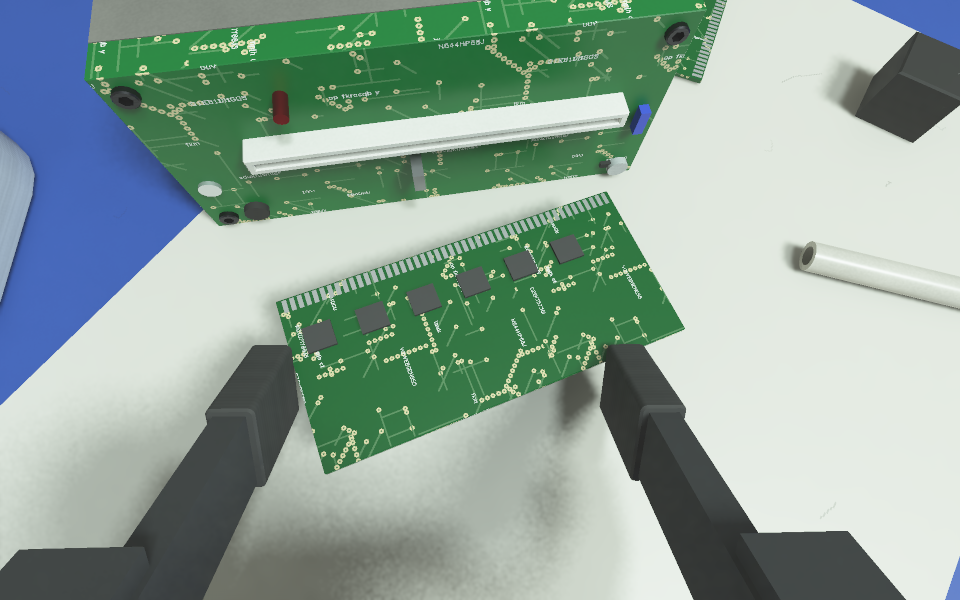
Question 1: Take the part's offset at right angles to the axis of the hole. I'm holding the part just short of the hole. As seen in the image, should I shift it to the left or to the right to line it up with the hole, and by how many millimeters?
To the right, 2.2 mm
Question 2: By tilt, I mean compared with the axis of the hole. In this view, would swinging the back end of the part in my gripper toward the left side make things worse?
No
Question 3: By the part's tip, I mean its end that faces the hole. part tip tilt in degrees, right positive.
-12
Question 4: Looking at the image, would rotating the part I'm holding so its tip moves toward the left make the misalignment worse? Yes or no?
Yes
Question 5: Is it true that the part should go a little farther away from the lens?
No
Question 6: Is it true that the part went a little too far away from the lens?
Yes
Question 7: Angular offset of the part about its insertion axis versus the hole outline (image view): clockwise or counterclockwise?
clockwise
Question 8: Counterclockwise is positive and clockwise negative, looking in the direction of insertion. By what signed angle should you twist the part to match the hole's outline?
+2°
